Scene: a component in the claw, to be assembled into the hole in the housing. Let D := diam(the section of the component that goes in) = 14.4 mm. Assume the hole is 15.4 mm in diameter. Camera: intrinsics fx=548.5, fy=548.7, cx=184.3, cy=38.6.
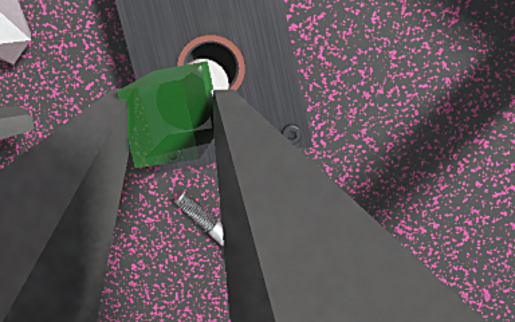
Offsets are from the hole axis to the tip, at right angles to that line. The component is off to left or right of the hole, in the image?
Left
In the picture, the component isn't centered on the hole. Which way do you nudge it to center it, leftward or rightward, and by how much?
Rightward, 0.7 mm
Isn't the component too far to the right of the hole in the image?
No
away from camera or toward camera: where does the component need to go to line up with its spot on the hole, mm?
toward camera, 1.8 mm
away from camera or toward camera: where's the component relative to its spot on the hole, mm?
away from camera, 1.8 mm
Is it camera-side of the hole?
No.
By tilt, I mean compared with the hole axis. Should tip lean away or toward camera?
toward
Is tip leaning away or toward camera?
away
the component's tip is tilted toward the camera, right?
no
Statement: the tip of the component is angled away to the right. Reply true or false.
true
